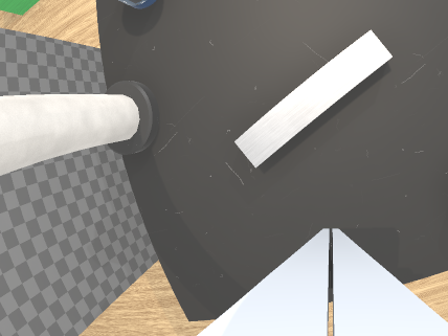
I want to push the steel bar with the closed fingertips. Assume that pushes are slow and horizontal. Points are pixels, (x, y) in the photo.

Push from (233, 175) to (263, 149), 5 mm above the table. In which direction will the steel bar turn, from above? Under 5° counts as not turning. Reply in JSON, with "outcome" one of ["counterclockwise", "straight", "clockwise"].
{"outcome": "straight"}
